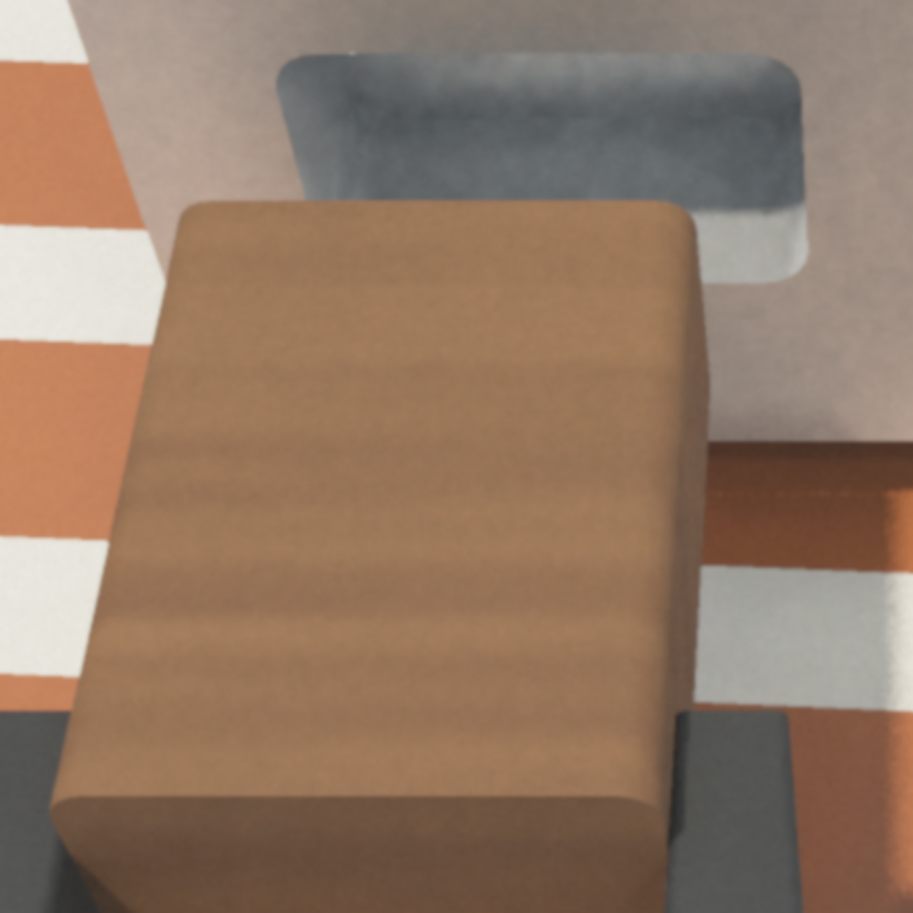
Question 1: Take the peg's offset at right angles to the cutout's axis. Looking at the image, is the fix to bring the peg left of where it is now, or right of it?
The fix is to bring it right.
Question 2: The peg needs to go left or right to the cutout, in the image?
Right
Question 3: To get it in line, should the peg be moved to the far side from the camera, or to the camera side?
To the camera side, 2.6 mm.
